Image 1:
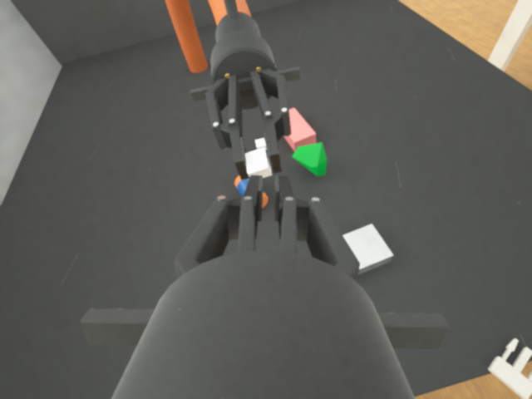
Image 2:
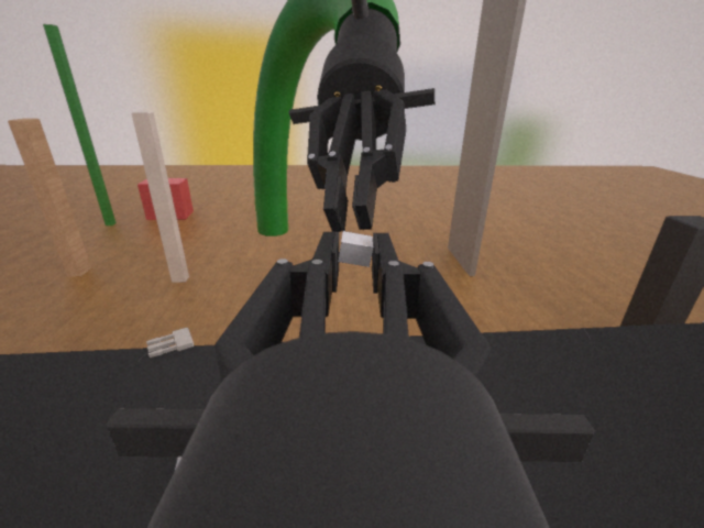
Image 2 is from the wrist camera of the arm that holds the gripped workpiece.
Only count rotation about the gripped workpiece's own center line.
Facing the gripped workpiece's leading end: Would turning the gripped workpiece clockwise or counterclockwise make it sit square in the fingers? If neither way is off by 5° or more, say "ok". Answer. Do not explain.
Clockwise
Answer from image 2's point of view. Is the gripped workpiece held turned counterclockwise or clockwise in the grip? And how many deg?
9° clockwise
